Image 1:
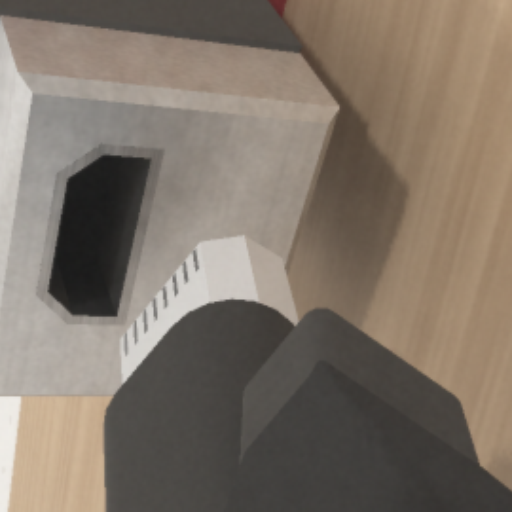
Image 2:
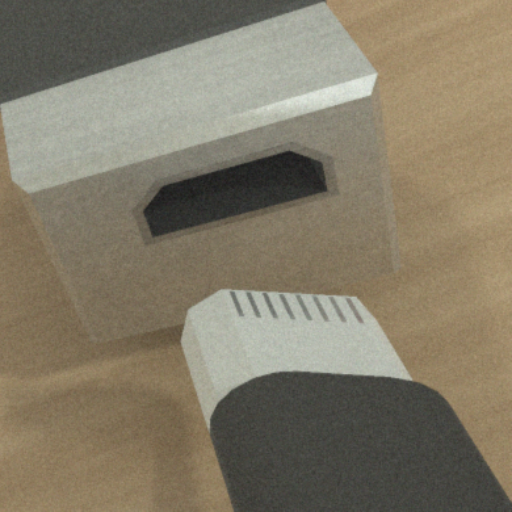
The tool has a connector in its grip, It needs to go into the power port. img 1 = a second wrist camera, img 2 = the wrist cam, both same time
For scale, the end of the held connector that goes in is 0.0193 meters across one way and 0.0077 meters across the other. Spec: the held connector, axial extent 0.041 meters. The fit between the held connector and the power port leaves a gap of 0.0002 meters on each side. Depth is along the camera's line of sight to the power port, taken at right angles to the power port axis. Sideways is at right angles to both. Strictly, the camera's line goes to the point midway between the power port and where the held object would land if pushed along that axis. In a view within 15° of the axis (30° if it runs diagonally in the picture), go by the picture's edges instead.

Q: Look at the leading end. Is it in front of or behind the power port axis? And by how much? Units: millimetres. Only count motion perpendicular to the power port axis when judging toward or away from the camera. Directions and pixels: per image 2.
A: behind, 7.3 mm
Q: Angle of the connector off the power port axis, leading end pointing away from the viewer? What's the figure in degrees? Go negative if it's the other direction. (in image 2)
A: +10
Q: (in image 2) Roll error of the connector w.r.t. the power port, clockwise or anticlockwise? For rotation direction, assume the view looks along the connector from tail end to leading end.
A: clockwise
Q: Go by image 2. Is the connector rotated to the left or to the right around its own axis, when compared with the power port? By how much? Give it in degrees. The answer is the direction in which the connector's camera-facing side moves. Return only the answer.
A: right, 24°
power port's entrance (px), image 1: x=95, y=238
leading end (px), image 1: x=191, y=308
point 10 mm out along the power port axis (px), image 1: x=114, y=294
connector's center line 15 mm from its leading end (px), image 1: x=204, y=404
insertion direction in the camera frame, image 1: [-0.30, -0.61, 0.74]
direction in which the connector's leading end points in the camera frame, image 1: [-0.13, -0.59, 0.80]
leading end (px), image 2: x=279, y=318
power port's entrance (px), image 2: x=231, y=191
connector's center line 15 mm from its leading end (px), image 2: x=336, y=442
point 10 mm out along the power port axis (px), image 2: x=263, y=263
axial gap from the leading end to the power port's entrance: 11.7 mm
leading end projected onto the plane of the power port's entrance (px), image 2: x=242, y=233
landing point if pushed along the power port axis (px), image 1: x=163, y=243
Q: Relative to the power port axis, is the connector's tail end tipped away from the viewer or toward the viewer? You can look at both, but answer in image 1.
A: toward
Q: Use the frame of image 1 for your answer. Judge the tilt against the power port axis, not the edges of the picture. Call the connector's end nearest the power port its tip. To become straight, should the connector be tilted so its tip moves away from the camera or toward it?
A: It should be tilted so its tip moves toward the camera.
